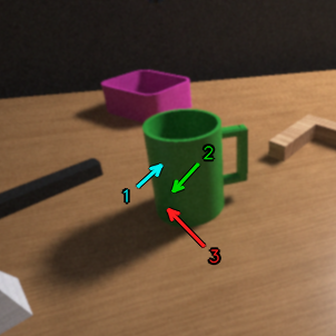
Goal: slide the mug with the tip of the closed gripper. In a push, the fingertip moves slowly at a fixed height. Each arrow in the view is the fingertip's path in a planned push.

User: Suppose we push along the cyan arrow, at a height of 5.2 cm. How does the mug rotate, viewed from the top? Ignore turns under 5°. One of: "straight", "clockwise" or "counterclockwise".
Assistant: clockwise
